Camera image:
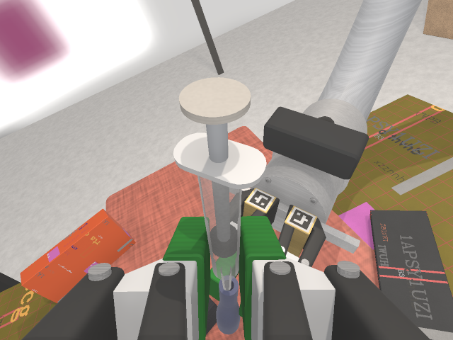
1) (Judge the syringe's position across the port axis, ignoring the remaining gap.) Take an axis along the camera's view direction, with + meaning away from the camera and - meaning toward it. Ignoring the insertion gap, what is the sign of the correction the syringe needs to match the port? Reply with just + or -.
+
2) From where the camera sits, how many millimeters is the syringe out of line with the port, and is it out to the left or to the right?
0.7 mm, to the left
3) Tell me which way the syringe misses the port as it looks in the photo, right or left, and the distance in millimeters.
Left, 0.7 millimeters
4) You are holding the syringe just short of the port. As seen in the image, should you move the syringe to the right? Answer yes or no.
Yes
